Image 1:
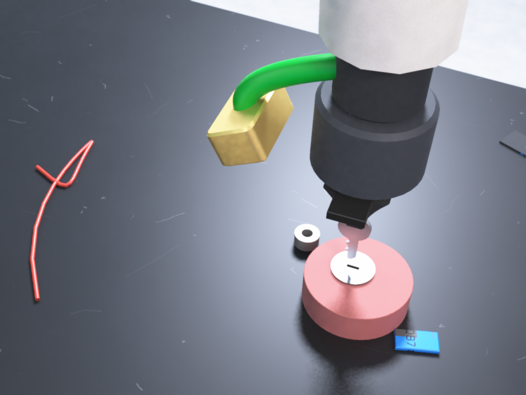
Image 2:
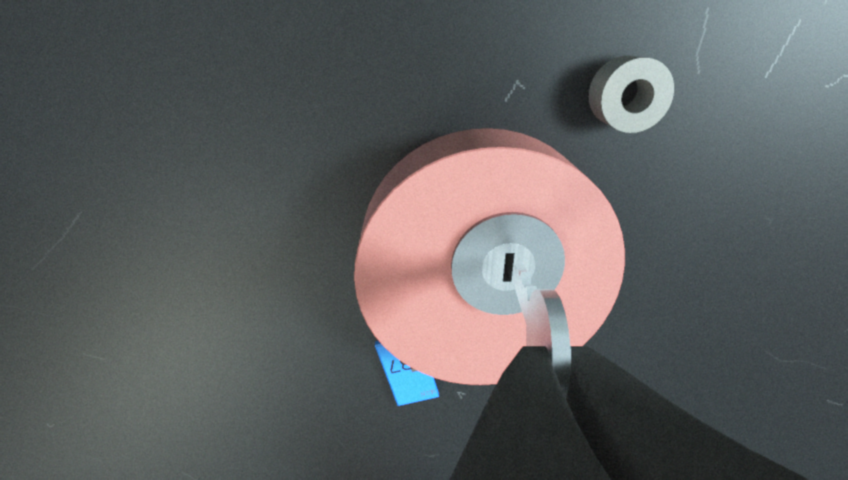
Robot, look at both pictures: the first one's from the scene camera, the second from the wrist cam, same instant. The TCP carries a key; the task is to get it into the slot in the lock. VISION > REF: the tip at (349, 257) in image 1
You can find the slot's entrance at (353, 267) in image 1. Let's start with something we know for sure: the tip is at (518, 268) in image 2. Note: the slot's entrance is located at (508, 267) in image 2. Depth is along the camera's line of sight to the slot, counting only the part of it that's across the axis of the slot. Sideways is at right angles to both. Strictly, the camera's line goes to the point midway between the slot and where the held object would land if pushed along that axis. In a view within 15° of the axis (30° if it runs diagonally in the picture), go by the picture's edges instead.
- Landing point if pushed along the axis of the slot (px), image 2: (513, 255)
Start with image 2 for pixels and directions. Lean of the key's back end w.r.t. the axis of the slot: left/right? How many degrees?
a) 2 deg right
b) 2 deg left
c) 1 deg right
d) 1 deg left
b
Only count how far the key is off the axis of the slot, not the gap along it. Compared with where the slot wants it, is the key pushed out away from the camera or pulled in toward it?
Pulled in
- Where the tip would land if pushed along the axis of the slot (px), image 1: (348, 264)
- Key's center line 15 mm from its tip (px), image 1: (351, 242)
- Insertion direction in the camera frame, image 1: [-0.02, 0.74, 0.68]
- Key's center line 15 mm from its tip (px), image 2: (530, 301)
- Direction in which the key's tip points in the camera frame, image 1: [-0.02, 0.71, 0.71]
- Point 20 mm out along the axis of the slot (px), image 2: (525, 308)
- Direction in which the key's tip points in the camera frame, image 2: [0.00, -0.44, 0.90]
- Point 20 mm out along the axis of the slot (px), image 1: (356, 246)
